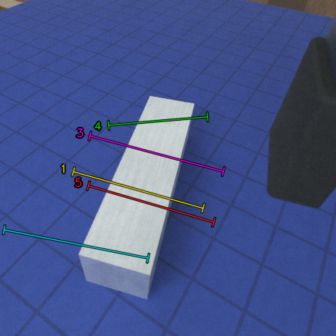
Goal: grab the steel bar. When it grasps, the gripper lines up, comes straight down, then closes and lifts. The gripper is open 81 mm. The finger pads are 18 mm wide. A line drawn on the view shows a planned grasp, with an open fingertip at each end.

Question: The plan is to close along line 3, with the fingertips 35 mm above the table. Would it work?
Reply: No
